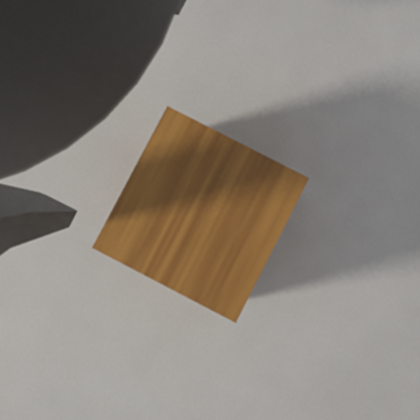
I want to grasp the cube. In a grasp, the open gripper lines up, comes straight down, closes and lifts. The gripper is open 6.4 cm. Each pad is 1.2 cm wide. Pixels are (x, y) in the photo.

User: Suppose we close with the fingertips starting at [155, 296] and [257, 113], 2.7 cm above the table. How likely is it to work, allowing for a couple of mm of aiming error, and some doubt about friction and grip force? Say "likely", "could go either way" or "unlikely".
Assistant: likely
